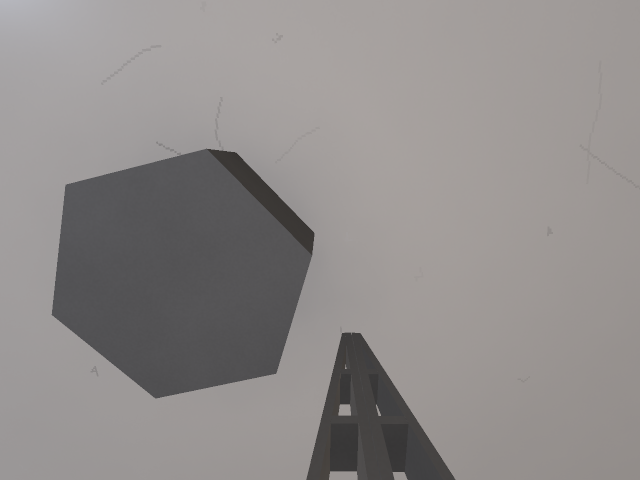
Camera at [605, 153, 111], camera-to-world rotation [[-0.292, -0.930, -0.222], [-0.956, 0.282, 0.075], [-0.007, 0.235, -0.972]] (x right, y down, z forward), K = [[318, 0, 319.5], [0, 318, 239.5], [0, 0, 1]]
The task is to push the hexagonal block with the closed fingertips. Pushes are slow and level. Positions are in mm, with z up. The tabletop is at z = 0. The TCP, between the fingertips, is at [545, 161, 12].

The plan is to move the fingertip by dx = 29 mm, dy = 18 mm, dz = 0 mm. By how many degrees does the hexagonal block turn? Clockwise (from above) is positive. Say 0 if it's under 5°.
-11

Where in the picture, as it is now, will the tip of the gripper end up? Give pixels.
[274, 278]

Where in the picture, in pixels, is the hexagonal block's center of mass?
[197, 269]
